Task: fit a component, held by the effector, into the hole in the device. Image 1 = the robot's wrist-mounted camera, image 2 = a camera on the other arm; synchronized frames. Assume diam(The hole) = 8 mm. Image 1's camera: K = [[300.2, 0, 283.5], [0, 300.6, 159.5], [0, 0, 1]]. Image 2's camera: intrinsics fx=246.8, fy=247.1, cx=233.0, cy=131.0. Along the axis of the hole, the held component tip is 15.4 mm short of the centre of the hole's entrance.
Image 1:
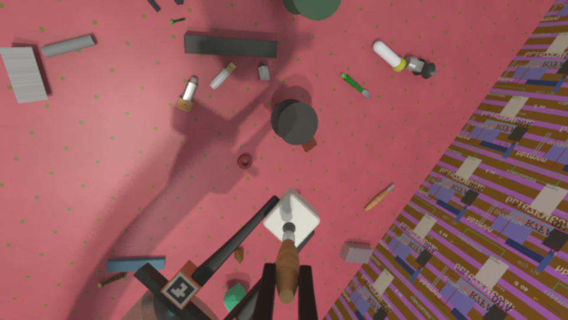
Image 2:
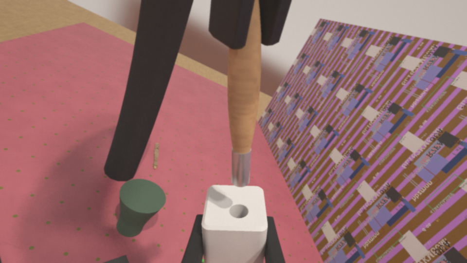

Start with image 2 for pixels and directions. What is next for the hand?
It's lined up and straight, so slide it straight in.
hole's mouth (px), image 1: (289, 228)
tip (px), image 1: (288, 236)
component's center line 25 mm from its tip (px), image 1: (288, 252)
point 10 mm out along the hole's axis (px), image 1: (288, 233)
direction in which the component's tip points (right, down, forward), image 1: [0.03, -0.05, 1.00]
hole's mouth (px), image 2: (238, 210)
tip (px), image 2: (240, 181)
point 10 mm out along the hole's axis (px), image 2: (239, 192)
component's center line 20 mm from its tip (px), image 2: (241, 136)
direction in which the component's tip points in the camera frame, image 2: [-0.02, 0.89, 0.45]
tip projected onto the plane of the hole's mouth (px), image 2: (239, 211)
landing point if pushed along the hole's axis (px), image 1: (289, 229)
